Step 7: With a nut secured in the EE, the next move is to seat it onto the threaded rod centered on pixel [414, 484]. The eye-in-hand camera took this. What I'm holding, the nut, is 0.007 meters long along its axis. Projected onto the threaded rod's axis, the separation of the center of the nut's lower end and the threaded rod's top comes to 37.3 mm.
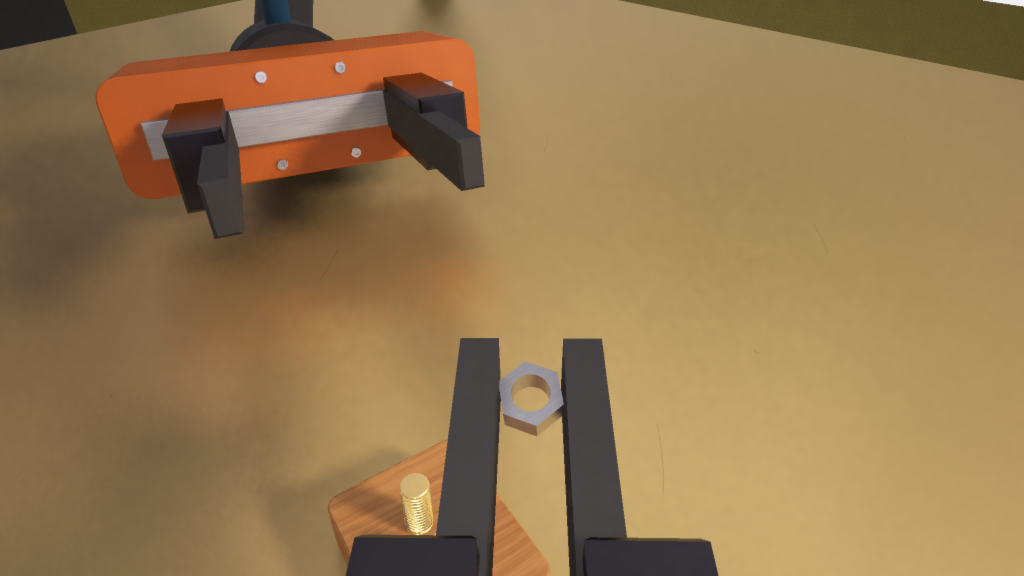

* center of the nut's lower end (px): (531, 404)
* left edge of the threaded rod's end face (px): (399, 485)
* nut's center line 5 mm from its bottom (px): (530, 395)
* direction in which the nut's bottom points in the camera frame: [0.05, 0.53, 0.84]
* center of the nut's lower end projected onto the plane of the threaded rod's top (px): (525, 501)
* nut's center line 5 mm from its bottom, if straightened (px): (532, 389)
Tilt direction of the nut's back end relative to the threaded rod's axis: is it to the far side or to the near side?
near side
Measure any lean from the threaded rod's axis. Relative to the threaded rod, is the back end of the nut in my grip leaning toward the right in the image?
No
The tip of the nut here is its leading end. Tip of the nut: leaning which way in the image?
Right
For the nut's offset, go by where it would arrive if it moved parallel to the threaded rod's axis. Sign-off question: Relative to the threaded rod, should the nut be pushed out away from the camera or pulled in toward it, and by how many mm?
Out away from the camera, 7.2 mm
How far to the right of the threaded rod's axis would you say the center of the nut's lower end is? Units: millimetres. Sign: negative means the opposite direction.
28.7
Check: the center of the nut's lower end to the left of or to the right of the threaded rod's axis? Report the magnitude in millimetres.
28.7 mm right
